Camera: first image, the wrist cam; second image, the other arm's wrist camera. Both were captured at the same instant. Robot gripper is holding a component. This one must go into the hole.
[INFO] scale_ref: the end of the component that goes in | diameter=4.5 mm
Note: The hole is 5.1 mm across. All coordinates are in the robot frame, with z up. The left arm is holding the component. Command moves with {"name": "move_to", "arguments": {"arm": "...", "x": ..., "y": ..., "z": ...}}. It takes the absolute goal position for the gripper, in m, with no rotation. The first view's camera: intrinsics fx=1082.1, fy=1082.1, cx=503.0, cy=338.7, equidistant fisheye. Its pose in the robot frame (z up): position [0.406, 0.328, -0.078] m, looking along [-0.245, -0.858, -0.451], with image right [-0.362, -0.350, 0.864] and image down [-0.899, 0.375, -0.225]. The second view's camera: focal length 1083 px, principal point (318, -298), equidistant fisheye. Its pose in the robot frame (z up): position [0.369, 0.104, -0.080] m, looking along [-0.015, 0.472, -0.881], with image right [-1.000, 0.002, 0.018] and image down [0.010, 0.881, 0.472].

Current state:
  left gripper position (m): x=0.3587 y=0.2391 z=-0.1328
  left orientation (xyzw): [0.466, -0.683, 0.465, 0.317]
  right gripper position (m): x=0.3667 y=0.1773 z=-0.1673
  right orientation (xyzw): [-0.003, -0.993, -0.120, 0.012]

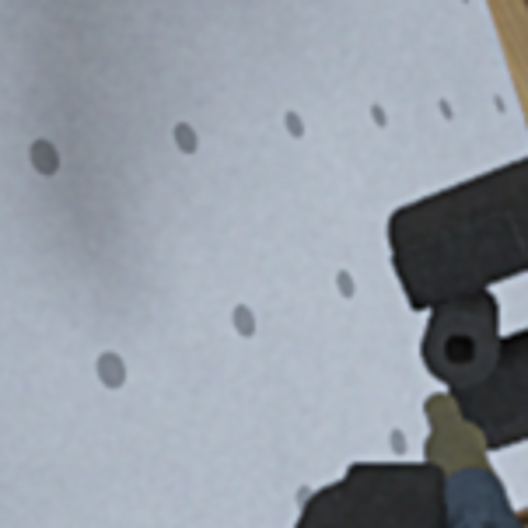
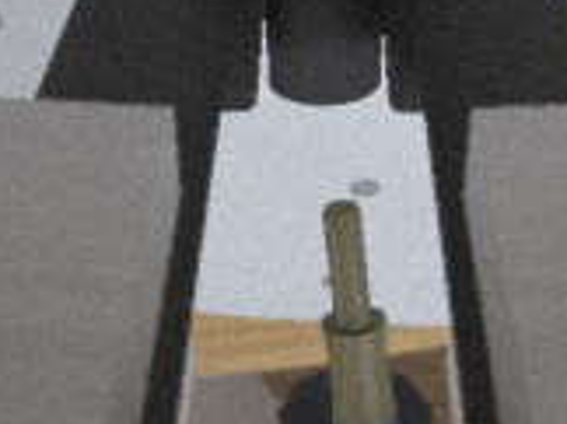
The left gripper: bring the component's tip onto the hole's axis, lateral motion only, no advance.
{"name": "move_to", "arguments": {"arm": "left", "x": 0.3605, "y": 0.2381, "z": -0.1302}}
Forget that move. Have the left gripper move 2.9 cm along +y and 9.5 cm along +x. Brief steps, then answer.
Now at x=0.3587 y=0.2391 z=-0.1328
Move by x=0.0950 y=0.0290 z=0.0000
x: 0.3587 + 0.0950 = 0.4537
y: 0.2391 + 0.0290 = 0.2681
z: -0.1328 + 0.0000 = -0.1328
So: {"name": "move_to", "arguments": {"arm": "left", "x": 0.4537, "y": 0.2681, "z": -0.1328}}
